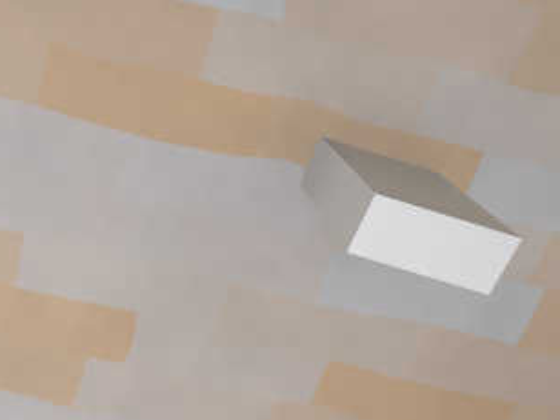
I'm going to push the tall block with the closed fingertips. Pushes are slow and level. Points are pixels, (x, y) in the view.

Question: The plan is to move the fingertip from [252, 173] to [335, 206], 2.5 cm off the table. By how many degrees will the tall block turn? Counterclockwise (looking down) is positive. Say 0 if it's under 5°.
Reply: 18
